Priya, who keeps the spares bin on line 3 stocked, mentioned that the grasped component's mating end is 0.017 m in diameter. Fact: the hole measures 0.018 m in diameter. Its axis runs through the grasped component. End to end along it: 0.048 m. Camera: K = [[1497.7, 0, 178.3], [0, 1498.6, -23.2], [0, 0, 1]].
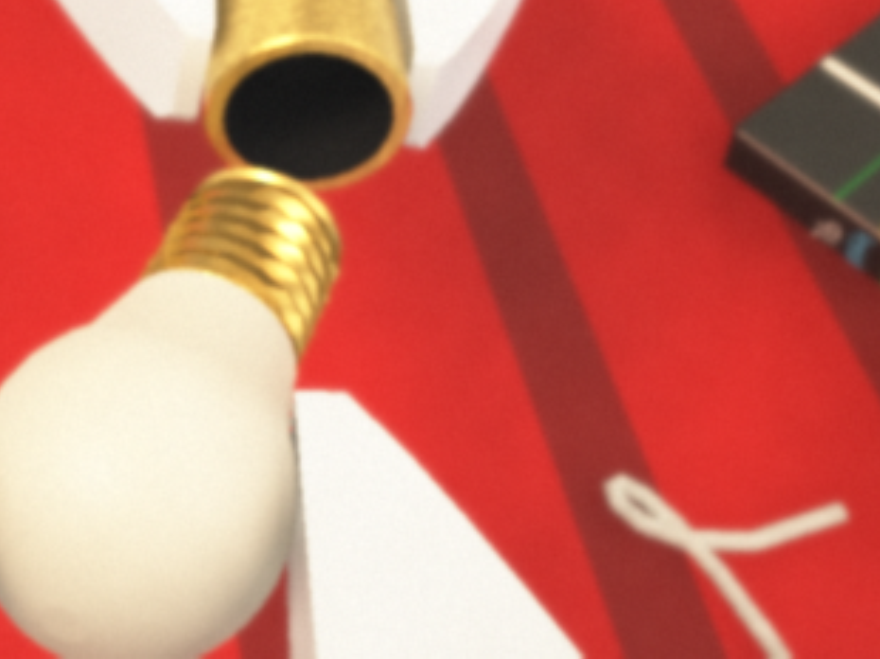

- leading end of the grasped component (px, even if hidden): (264, 232)
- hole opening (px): (308, 118)
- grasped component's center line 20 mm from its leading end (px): (195, 367)
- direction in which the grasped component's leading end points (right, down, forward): [0.36, -0.47, 0.81]
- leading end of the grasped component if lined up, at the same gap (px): (315, 187)
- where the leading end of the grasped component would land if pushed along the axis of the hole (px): (261, 162)
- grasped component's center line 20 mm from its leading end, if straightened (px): (273, 393)
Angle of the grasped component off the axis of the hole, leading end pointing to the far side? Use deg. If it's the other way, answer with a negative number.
8
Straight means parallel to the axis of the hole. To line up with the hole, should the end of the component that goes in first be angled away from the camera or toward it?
toward
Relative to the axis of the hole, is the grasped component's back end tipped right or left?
left
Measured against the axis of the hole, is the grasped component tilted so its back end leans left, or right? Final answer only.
left
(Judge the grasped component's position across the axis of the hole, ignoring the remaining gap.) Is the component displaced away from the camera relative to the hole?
Yes
